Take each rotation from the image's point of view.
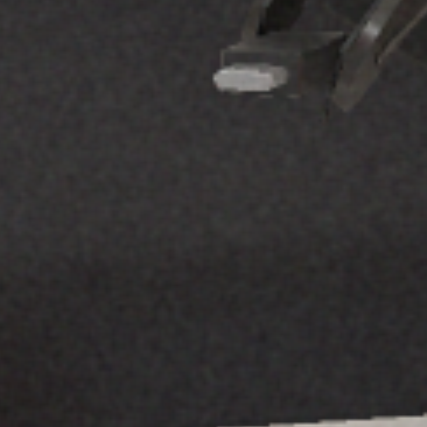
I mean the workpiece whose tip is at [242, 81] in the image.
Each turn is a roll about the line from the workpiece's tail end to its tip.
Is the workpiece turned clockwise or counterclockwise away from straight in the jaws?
Counterclockwise
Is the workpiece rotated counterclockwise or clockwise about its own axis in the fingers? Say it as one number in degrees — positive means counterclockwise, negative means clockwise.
+28
